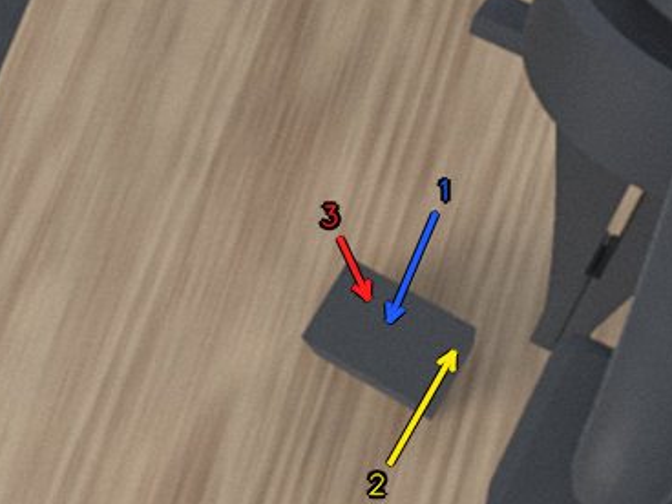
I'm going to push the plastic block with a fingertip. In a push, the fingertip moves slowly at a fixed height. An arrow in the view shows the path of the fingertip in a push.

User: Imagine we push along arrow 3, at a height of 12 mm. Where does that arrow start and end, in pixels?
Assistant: From (340, 239) to (367, 297)

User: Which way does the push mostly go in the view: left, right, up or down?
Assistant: down

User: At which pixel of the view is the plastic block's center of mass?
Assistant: (392, 342)

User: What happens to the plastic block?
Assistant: It slides along with almost no turn.
